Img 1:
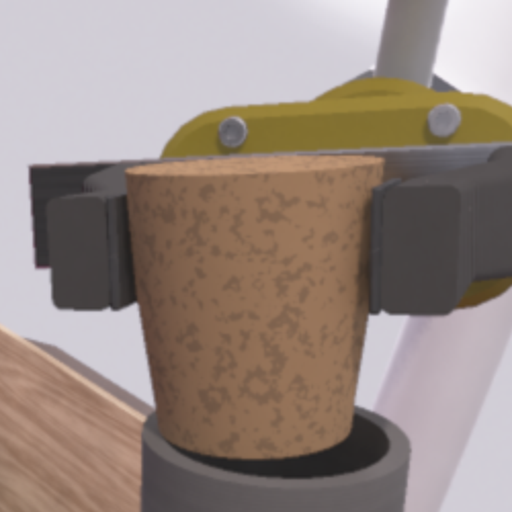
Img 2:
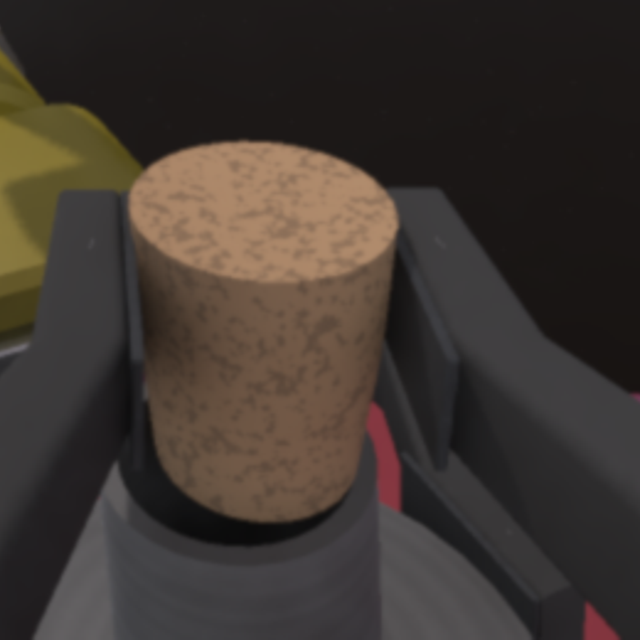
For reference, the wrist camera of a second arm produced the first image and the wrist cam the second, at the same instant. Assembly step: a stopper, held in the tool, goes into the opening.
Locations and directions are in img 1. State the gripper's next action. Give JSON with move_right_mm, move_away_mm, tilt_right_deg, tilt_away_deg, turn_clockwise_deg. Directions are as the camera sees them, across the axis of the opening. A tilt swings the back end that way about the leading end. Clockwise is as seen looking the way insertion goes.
{"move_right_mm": 2.3, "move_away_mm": -0.2, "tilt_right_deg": 3, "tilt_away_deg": -1, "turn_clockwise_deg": 0}
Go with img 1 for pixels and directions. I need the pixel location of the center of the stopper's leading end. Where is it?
[253, 424]
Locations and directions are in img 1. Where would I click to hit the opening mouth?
[273, 432]
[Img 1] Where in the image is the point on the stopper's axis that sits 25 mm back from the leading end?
[251, 196]
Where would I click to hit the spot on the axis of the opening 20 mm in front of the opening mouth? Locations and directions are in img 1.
[285, 254]
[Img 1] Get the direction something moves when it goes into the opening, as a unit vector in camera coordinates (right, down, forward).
[0.00, 0.95, 0.32]
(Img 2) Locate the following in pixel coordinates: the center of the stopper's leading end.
[255, 441]
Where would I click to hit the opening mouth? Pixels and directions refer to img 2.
[234, 450]
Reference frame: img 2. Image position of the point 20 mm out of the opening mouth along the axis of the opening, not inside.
[224, 285]
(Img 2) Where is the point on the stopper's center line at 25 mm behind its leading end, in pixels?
[259, 233]
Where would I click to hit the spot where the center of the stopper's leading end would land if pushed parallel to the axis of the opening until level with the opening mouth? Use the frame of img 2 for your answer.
[255, 448]
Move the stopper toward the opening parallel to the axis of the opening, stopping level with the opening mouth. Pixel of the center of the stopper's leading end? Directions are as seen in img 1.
[252, 430]
